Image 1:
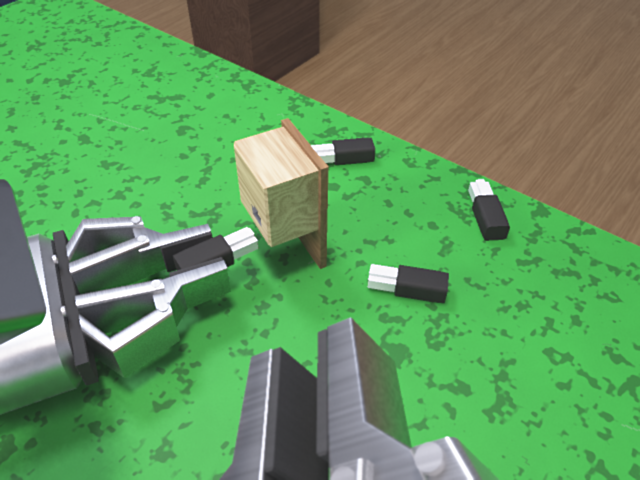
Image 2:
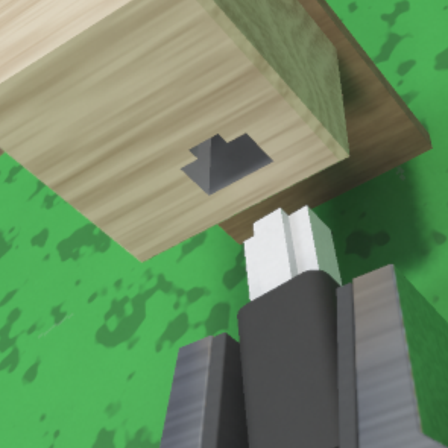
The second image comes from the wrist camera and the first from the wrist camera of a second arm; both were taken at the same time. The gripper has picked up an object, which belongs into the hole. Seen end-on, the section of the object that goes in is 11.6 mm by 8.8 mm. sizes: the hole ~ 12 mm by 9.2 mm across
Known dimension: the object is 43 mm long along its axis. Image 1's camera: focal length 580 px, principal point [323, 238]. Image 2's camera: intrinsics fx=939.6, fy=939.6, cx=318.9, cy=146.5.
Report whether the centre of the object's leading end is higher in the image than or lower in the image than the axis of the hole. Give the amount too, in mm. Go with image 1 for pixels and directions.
lower, 10.4 mm

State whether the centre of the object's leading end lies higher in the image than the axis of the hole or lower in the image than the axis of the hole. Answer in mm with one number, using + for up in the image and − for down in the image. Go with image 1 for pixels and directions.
-10.4

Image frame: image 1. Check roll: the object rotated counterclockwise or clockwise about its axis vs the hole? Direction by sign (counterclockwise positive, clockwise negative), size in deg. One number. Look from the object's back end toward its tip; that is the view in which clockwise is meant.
0

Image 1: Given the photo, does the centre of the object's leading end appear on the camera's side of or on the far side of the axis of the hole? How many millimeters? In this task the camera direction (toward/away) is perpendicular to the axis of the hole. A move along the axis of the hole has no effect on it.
far side, 10.0 mm

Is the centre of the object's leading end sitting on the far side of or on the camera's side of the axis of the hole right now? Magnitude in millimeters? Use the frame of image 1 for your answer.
far side, 10.0 mm

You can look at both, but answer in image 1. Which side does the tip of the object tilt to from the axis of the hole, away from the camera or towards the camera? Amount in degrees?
away, 3 degrees

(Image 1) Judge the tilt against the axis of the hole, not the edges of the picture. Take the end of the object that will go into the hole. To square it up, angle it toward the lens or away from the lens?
Toward the lens
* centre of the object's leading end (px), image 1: [252, 237]
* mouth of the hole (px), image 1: [256, 215]
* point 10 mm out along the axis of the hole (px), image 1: [238, 221]
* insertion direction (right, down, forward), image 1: [0.88, -0.34, 0.33]
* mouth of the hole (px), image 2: [226, 165]
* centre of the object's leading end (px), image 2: [287, 234]
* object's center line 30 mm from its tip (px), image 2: [313, 397]
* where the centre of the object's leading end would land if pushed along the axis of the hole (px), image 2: [286, 217]
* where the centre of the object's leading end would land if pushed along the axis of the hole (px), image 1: [259, 235]

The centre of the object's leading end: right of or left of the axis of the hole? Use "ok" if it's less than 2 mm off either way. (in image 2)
right
